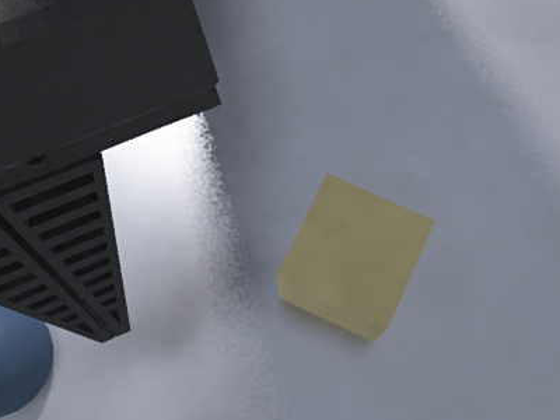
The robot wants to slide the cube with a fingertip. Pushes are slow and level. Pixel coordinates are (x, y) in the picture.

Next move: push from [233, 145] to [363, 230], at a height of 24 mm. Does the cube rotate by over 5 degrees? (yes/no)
yes
